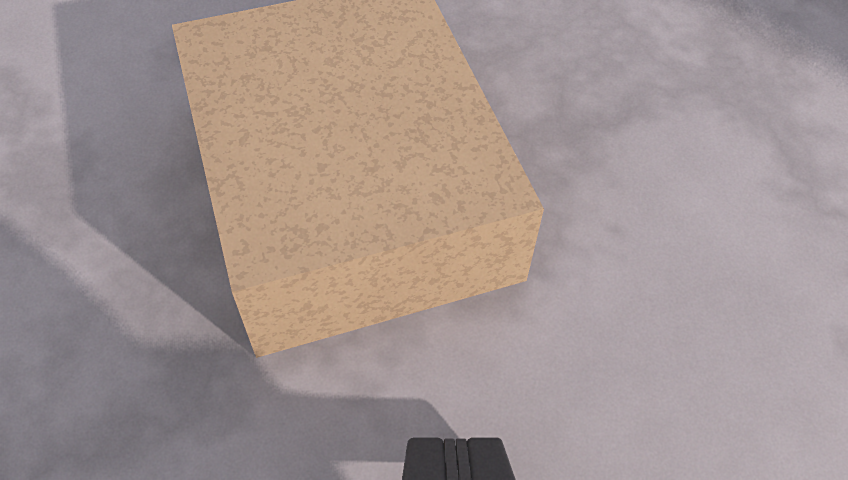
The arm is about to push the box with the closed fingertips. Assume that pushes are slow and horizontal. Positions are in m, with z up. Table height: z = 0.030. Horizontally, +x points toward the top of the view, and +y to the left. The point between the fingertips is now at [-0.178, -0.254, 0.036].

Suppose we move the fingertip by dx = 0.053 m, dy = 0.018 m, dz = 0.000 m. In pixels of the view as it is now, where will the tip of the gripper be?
[382, 254]

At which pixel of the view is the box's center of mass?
[346, 150]

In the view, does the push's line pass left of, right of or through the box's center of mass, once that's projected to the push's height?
Through it

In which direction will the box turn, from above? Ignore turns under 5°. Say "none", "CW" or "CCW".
none
